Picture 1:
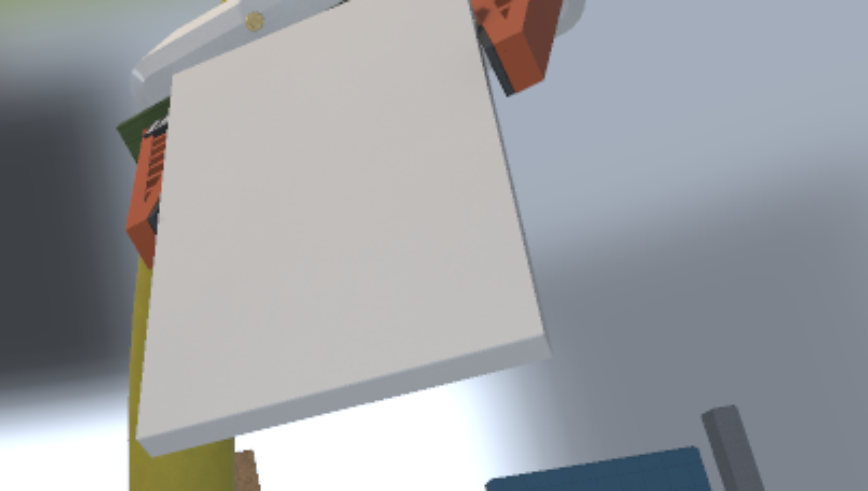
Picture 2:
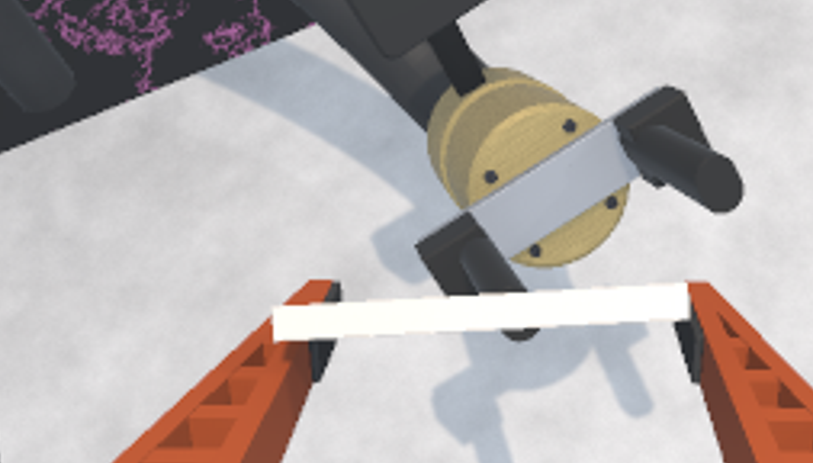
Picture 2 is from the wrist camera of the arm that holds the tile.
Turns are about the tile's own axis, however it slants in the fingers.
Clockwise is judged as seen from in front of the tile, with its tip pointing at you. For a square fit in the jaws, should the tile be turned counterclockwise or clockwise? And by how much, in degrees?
3° counterclockwise
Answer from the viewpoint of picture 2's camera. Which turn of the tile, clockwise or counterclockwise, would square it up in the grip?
Clockwise
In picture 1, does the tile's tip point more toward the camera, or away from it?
Toward
